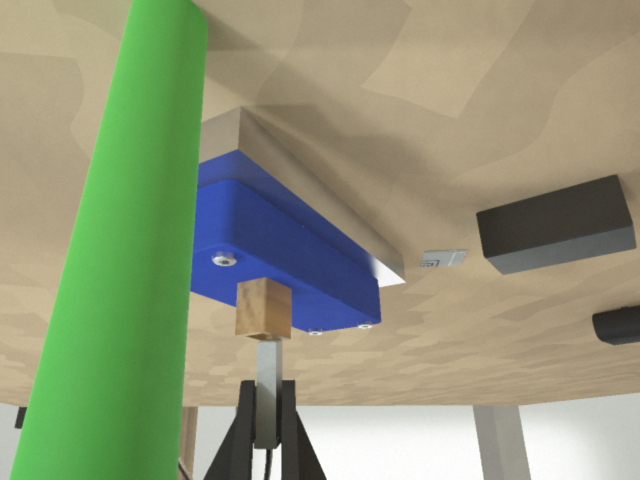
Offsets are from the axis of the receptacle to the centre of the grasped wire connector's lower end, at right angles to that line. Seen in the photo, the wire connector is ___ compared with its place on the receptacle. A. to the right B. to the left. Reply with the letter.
A

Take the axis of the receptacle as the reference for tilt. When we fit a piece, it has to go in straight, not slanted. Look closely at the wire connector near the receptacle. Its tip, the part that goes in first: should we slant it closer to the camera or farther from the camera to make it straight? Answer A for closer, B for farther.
B

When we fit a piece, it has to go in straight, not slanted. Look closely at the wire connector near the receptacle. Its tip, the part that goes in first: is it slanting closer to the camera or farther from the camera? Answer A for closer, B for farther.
A

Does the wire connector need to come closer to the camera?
No.

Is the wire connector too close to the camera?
Yes.

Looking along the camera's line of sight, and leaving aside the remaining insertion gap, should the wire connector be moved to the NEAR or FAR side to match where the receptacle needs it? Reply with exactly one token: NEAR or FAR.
FAR
